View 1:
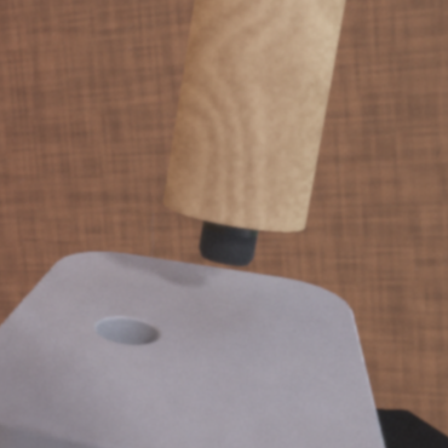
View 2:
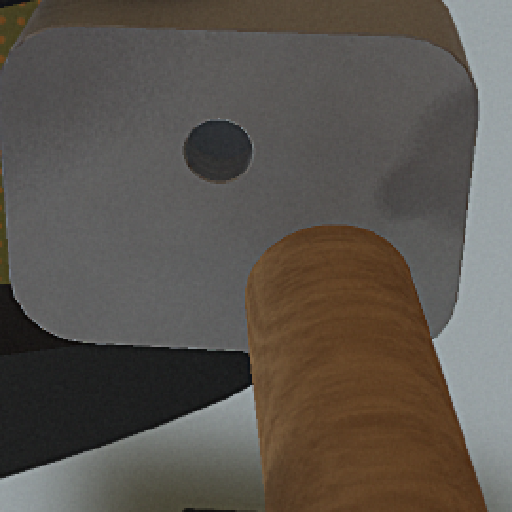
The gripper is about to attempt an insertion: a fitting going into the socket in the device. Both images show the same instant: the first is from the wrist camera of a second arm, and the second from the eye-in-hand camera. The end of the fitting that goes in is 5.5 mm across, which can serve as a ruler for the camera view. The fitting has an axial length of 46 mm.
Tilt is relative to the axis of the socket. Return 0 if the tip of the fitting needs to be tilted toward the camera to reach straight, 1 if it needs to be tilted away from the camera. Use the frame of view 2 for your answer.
1
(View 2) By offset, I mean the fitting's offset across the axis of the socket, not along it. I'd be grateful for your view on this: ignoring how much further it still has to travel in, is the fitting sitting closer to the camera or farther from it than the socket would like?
farther
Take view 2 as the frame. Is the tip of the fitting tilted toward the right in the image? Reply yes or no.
no
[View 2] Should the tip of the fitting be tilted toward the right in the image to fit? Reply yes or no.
yes
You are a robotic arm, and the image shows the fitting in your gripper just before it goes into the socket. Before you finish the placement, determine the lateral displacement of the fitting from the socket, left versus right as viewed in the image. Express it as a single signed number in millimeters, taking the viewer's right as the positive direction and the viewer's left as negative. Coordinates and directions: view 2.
+9.5 mm
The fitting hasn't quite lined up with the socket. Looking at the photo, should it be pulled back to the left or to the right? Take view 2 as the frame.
It should be pulled back to the left.
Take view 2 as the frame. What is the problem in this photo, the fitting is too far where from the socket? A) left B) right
B
